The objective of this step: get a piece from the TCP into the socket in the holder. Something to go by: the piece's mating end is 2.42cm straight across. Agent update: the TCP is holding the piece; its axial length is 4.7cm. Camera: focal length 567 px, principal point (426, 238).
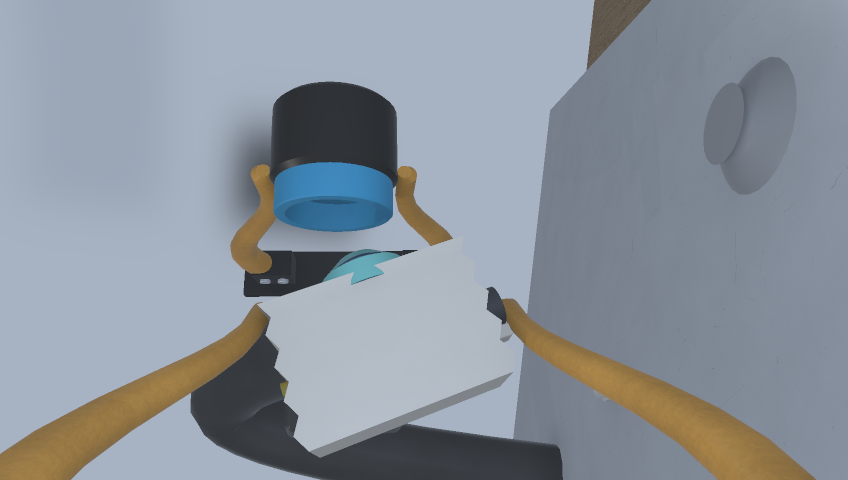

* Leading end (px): (357, 258)
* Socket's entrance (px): (334, 215)
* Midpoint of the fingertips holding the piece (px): (387, 306)
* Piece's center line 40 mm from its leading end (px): (404, 389)
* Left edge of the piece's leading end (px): (338, 264)
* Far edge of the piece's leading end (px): (357, 266)
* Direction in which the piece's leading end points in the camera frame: [-0.36, -0.86, 0.37]
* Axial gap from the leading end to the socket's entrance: 11.4 mm
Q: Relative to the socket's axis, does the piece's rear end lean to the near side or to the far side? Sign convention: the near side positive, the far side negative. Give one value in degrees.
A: 11
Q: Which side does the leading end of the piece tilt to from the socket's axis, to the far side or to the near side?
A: Far side
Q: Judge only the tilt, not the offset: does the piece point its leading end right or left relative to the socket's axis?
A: Left
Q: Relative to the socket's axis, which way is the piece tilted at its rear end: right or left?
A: Right
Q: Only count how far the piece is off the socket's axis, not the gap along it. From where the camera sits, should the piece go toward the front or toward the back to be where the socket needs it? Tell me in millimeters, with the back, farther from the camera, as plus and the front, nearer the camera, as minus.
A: -5.2 mm
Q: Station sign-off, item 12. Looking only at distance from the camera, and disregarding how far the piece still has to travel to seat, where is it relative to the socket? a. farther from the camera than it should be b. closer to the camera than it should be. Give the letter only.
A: a
